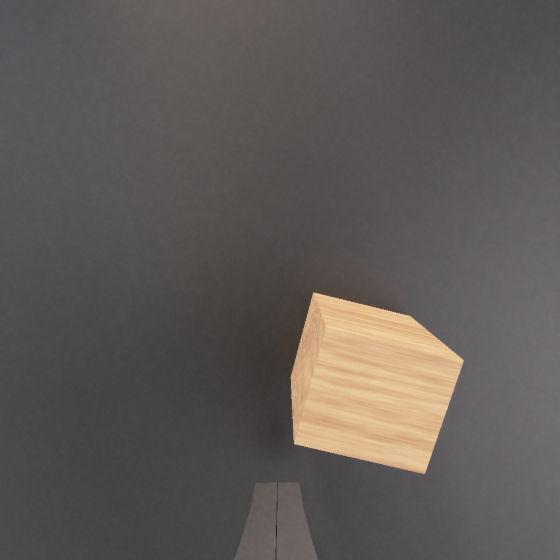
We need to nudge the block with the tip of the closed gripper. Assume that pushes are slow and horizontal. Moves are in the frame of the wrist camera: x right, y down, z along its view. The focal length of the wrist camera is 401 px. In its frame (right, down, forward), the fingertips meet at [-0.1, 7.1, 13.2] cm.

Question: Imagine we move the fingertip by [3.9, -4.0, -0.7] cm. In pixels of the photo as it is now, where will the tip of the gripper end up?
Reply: [404, 381]

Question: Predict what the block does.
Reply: It slides, and turns counterclockwise by about 25° (seen from above).
